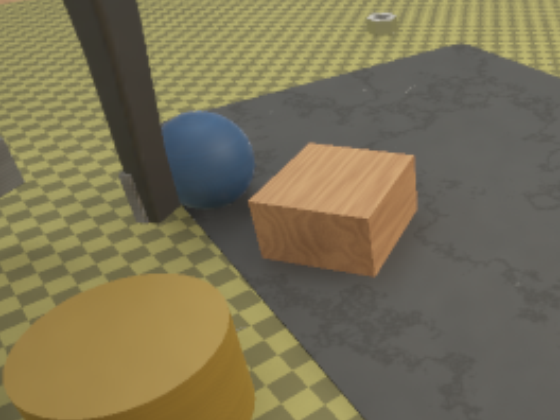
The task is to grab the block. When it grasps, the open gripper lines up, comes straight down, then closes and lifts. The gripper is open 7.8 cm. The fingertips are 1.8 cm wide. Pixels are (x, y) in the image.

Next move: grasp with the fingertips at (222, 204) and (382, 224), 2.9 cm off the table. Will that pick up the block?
Yes
